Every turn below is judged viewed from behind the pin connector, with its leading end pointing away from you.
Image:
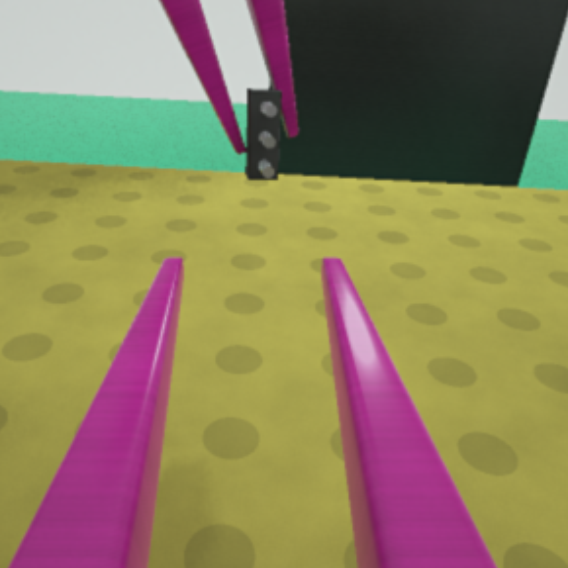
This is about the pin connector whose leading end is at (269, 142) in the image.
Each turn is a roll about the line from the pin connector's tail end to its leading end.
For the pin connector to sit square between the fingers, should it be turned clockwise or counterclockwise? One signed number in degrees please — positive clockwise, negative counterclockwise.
19
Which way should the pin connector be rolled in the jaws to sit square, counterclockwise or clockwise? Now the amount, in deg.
19° clockwise
